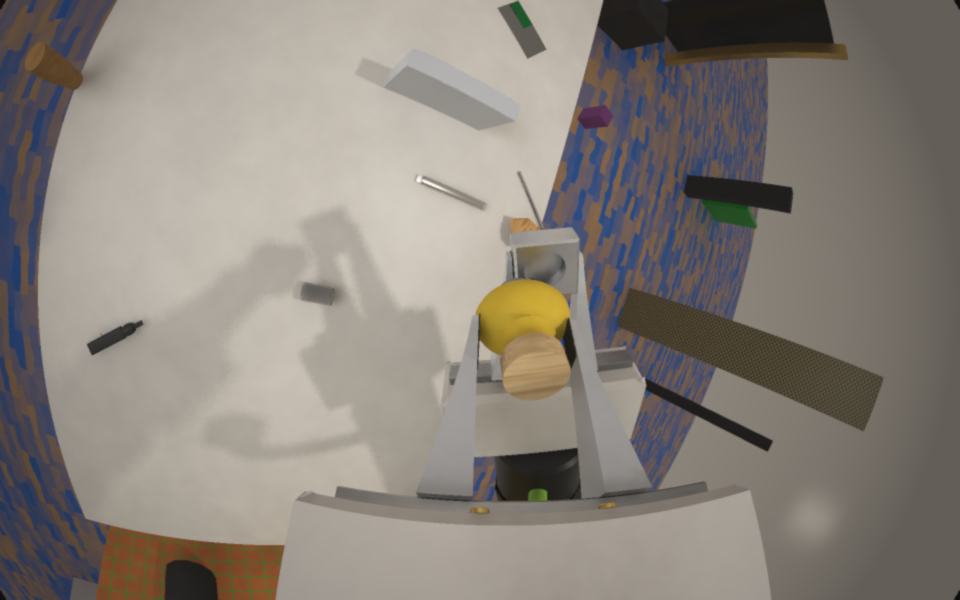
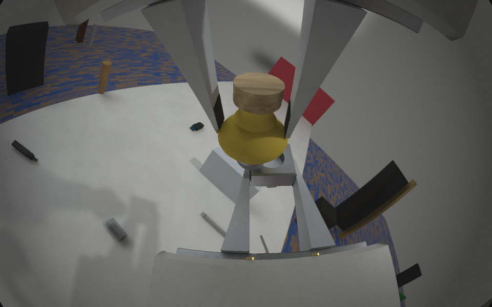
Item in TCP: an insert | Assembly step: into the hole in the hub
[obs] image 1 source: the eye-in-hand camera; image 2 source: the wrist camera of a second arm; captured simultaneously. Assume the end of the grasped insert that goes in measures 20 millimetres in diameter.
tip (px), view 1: [515, 293]
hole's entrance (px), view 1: [545, 270]
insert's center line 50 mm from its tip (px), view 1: [533, 363]
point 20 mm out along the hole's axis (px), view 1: [553, 291]
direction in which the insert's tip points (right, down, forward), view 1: [-0.05, -0.53, 0.85]
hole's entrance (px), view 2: [270, 156]
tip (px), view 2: [250, 159]
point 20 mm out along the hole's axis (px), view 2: [274, 137]
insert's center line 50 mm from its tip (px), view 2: [257, 95]
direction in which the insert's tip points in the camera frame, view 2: [-0.06, 0.66, 0.75]
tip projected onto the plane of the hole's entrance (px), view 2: [250, 165]
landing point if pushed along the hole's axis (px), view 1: [514, 287]

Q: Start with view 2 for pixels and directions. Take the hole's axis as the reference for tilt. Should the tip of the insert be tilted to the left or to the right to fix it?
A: The tip should be tilted to the right.

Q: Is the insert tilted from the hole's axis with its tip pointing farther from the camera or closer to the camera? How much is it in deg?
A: closer, 1.2°

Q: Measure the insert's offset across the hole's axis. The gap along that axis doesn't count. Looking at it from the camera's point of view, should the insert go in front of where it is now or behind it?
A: behind

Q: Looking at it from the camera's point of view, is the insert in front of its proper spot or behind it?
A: front

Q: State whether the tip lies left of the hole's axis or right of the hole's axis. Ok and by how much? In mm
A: left, 14.2 mm
